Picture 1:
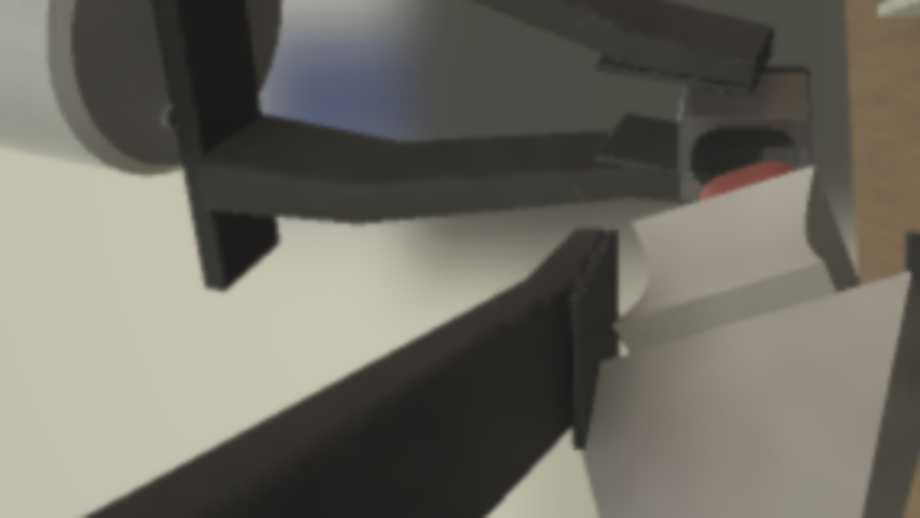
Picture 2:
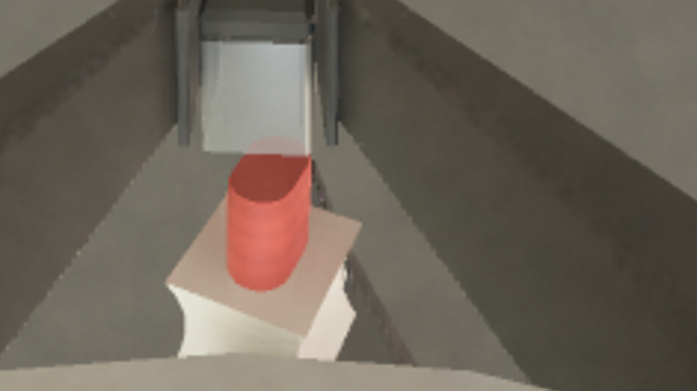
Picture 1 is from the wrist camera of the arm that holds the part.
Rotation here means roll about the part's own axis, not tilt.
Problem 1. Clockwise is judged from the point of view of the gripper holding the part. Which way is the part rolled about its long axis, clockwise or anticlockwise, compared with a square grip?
anticlockwise
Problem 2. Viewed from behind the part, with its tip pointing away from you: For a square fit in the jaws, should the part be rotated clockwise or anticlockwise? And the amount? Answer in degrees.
clockwise, 20.1 degrees
